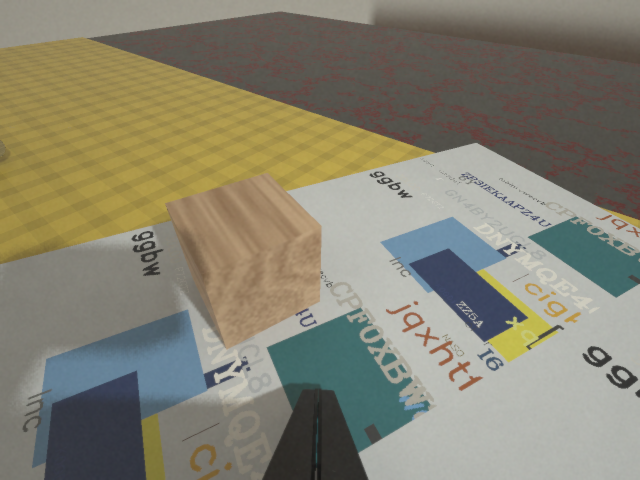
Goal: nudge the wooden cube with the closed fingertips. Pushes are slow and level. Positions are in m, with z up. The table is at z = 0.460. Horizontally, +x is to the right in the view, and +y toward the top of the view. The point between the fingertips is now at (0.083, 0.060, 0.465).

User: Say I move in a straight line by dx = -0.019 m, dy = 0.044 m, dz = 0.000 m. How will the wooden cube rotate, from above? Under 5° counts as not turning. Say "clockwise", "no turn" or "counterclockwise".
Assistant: counterclockwise
